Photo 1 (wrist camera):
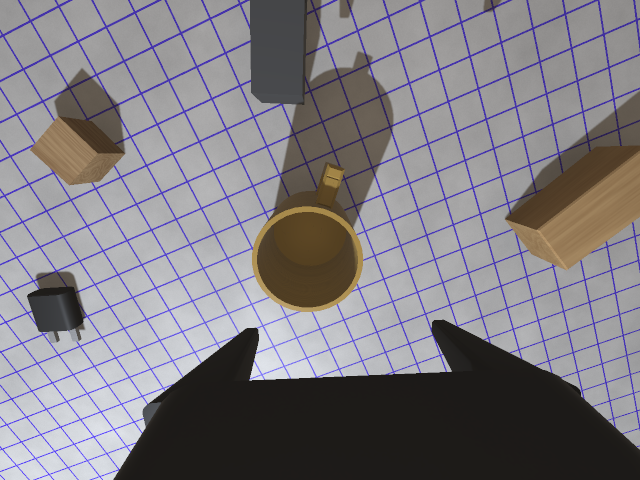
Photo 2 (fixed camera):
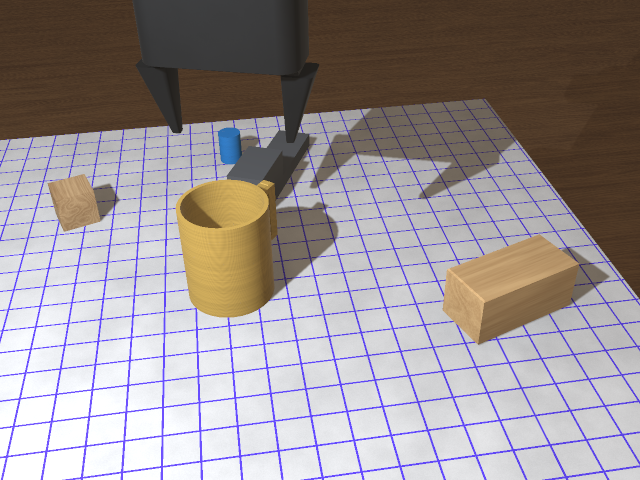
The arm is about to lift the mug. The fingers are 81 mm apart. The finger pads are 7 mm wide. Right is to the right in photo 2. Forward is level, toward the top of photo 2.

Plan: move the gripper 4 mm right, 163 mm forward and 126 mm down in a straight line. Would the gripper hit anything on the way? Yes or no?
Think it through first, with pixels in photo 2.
Path of the gripper's tip: (233, 136) to (263, 170)
Height above the table: 158 mm to 32 mm
Nothing is in the way.
Answer: No
